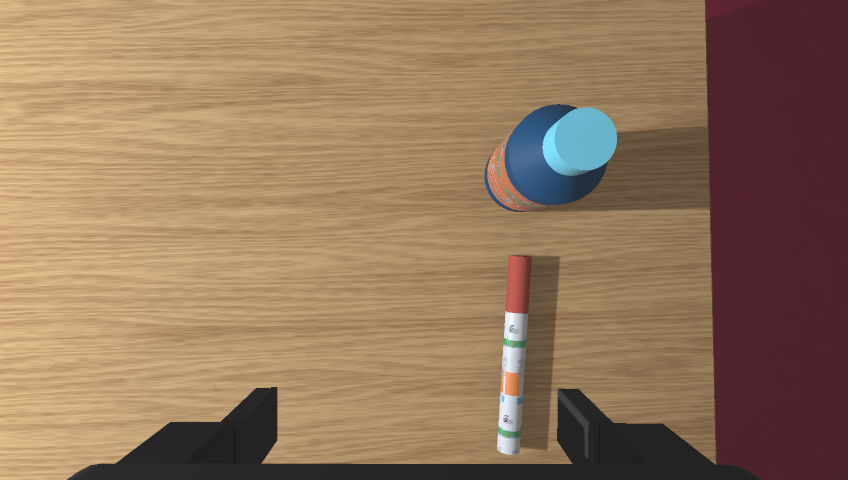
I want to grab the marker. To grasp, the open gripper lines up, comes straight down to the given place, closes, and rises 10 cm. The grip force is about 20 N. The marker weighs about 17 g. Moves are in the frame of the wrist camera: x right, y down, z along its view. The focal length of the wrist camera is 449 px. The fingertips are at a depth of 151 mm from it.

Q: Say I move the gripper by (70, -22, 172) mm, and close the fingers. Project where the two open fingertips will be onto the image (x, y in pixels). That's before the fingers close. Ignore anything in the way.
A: (452, 290) and (583, 291)

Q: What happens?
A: It's held firmly, and lifts cleanly.
